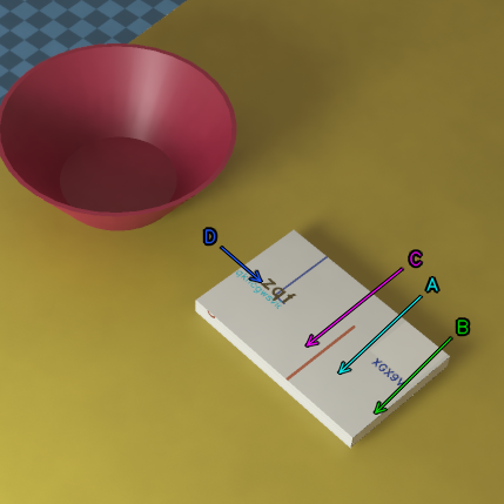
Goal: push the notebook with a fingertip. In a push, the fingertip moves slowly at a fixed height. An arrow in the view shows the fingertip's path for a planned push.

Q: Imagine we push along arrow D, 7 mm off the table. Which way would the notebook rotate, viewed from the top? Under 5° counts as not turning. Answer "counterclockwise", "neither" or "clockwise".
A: neither
